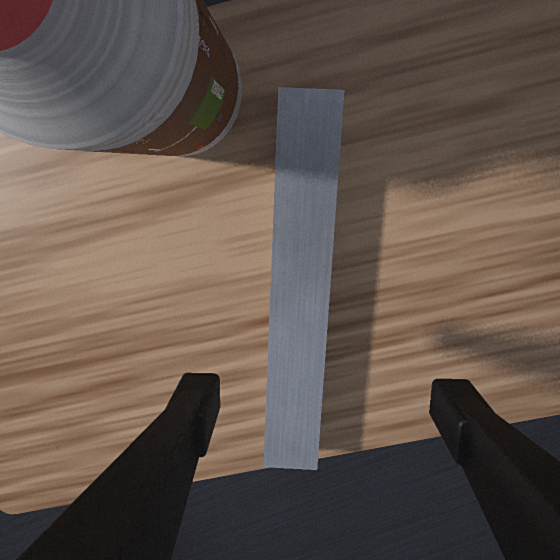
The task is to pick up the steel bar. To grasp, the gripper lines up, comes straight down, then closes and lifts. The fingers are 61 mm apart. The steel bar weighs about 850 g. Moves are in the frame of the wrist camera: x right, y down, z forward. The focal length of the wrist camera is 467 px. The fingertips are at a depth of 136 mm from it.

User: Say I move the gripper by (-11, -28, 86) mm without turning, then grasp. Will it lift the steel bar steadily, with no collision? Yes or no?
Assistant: Yes

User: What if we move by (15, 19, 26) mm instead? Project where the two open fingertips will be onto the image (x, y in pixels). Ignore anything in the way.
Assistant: (271, 427) and (448, 431)
